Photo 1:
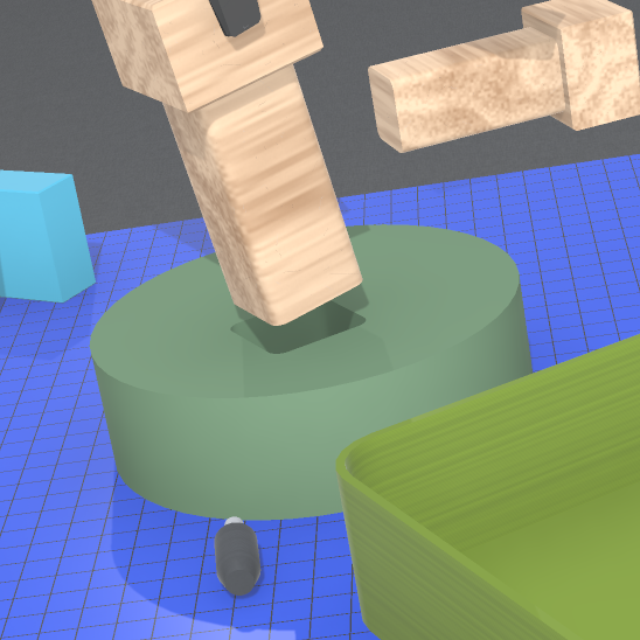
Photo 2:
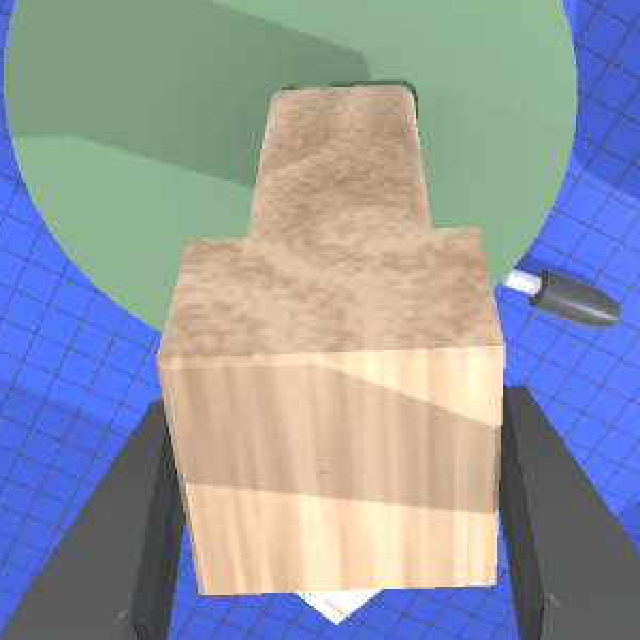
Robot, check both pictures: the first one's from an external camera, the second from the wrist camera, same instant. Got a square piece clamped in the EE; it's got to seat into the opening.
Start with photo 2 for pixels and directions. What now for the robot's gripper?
Tilt the square piece's rear end 9 degrees towards the camera, pivoting on its tip. Move the square piece 1 mm right and 2 mm away from the camera. Then guide it straight in.
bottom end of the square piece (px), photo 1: (297, 290)
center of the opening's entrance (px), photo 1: (297, 324)
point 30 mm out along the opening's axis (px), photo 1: (280, 231)
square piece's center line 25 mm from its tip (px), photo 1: (272, 217)
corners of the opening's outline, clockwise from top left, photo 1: (225, 327), (318, 294), (371, 321), (275, 356)
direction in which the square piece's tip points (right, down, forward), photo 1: [0.29, 0.85, 0.43]
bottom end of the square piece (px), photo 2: (344, 153)
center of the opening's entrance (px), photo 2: (349, 150)
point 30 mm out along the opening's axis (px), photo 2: (348, 192)
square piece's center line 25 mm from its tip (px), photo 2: (343, 206)
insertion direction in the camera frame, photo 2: [-0.01, -0.39, 0.92]
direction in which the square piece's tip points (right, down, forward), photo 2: [-0.01, -0.52, 0.85]
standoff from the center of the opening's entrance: 10 mm
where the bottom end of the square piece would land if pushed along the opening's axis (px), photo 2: (345, 140)
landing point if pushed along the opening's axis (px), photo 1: (302, 321)

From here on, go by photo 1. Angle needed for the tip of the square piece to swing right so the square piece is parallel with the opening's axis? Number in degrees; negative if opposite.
-8
